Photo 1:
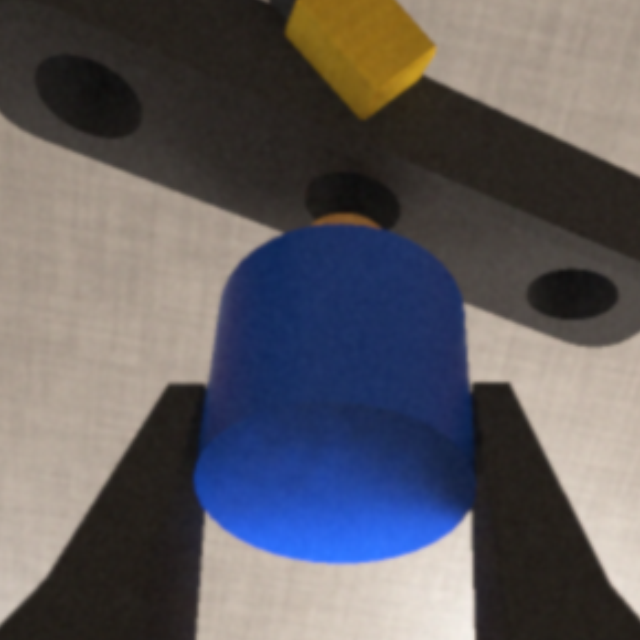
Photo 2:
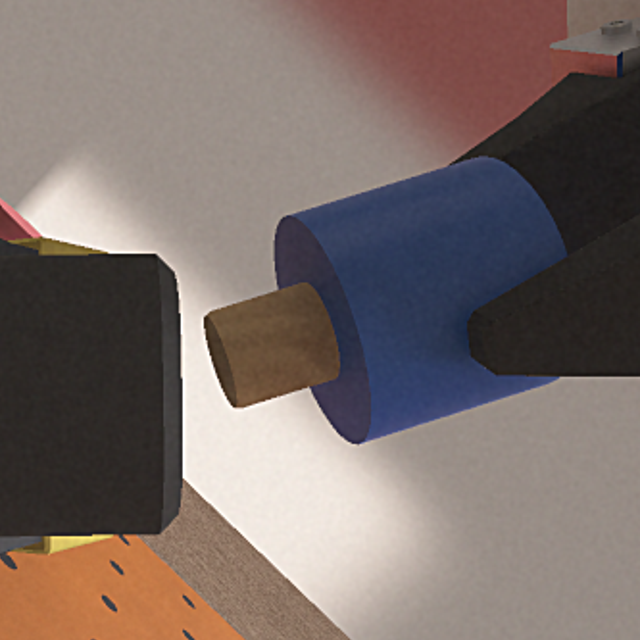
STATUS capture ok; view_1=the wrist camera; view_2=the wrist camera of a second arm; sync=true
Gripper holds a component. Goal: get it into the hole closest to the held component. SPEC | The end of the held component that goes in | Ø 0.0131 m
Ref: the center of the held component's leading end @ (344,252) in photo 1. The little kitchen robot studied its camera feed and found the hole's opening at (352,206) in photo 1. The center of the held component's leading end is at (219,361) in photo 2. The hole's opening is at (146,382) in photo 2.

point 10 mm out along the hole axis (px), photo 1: (339,267)
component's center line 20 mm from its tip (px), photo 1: (339,364)
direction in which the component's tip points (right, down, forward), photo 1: [0.04, -0.85, 0.53]
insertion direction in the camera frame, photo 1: [0.17, -0.94, 0.29]
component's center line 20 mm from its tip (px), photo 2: (366,315)
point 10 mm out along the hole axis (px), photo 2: (223,381)
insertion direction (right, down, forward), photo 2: [-1.00, 0.01, 0.00]
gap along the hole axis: 9 mm
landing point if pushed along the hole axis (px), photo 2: (146,362)
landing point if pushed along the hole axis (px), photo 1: (356,194)
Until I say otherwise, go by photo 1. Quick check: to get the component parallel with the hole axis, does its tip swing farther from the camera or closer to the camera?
closer
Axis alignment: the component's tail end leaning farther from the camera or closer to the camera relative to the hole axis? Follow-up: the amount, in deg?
16 degrees closer
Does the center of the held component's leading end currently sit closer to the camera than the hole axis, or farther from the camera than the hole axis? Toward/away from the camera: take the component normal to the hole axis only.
closer
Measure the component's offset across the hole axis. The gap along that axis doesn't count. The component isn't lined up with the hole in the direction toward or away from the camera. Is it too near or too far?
Too near
